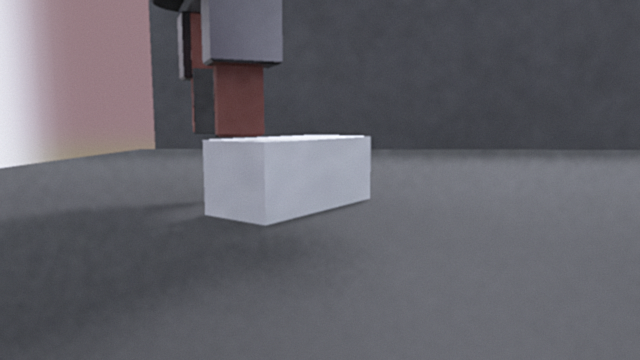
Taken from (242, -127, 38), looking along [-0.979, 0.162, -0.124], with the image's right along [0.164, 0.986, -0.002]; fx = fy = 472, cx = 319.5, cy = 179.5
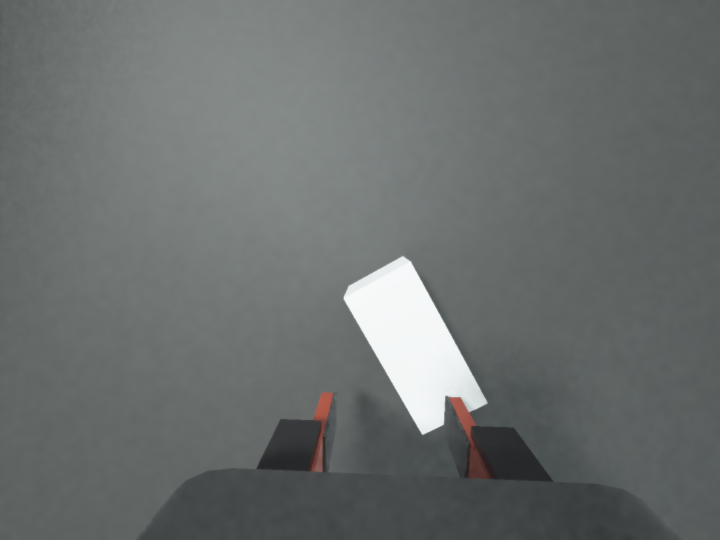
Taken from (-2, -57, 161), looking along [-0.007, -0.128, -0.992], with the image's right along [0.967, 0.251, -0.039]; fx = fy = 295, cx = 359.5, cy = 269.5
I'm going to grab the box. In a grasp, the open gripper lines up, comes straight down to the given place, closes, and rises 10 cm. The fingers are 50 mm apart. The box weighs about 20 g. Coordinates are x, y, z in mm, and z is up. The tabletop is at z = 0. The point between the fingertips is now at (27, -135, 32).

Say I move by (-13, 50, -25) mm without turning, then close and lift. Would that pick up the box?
Yes.

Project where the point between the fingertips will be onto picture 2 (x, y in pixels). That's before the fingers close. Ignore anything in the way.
(388, 291)

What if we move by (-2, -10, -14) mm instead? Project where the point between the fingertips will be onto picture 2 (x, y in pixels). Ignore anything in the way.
(379, 411)

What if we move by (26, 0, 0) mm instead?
(444, 425)

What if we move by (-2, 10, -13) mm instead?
(390, 376)

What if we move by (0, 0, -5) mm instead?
(389, 405)

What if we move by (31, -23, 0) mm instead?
(441, 470)
